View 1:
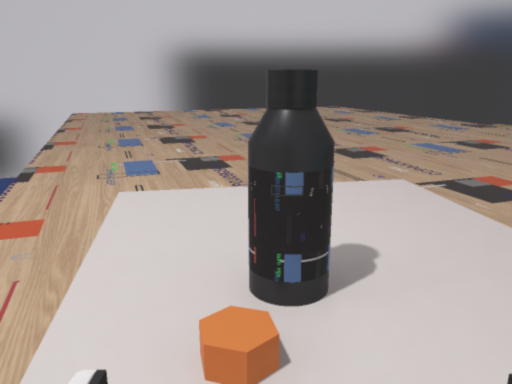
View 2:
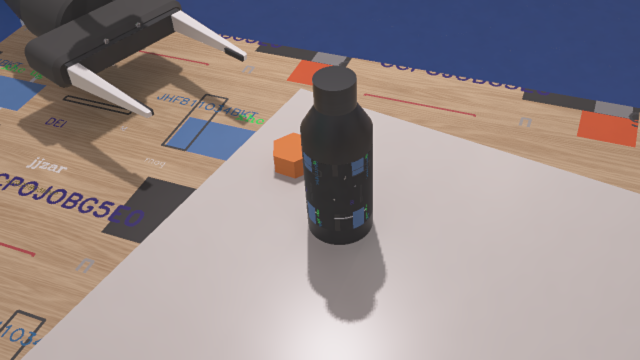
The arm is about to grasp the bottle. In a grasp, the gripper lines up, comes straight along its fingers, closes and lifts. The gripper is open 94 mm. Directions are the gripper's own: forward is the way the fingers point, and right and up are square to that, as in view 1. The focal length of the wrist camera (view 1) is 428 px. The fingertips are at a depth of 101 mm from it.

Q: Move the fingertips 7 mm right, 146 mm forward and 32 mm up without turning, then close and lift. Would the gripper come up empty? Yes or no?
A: No

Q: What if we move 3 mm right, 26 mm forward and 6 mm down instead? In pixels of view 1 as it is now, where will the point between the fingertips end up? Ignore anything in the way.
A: (308, 338)

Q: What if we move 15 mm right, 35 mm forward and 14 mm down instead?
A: (339, 342)

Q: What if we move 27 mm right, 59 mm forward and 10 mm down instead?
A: (362, 296)

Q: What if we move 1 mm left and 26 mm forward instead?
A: (293, 319)
